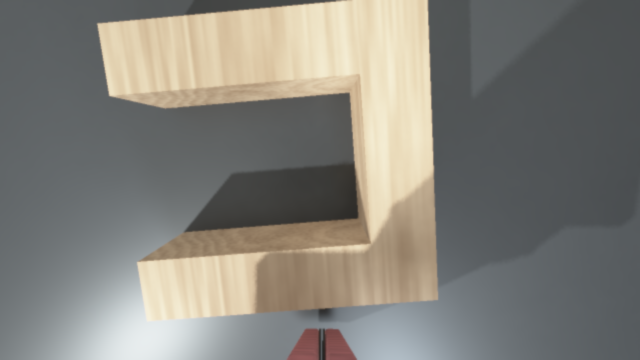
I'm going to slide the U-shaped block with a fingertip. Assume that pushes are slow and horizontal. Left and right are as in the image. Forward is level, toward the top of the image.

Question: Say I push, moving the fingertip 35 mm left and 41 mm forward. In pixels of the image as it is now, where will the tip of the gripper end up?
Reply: [227, 233]

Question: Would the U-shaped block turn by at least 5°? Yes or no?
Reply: Yes

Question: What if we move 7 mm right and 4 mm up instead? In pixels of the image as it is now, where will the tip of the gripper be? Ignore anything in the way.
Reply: [341, 342]
